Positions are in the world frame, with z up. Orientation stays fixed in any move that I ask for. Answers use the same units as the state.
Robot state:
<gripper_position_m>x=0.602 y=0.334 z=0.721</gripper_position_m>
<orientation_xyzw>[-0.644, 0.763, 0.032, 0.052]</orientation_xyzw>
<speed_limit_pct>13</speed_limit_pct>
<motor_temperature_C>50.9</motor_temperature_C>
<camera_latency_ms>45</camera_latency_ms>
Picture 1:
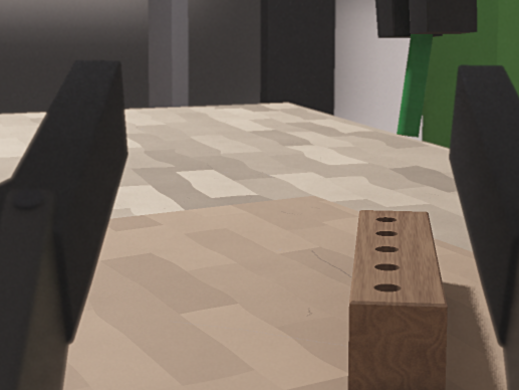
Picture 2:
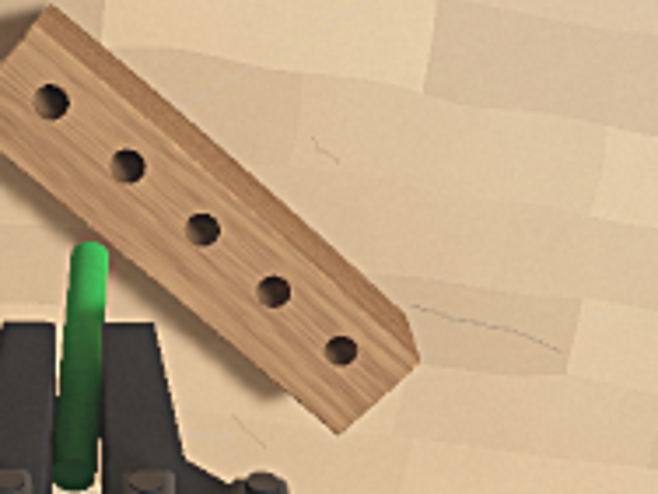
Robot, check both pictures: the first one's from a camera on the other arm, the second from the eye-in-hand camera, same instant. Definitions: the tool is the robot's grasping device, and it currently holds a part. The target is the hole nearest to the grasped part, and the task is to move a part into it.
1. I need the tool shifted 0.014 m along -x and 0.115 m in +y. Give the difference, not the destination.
x=-0.014 y=0.115 z=0.000
